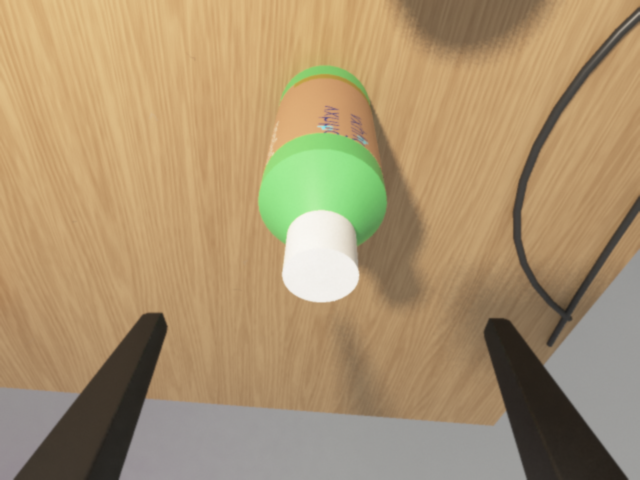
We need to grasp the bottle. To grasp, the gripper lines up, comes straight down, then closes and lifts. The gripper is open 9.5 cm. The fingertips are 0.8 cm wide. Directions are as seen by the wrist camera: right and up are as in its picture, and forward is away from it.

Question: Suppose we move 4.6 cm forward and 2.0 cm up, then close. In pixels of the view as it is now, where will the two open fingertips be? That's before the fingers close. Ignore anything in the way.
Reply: (206, 249) and (440, 252)

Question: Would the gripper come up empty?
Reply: No.

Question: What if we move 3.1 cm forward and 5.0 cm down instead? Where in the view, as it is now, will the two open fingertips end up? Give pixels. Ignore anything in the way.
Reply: (196, 438) and (452, 443)

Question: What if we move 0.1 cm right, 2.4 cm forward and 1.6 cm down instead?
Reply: (194, 351) and (462, 355)

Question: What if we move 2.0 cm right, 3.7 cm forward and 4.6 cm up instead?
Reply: (253, 183) and (501, 186)
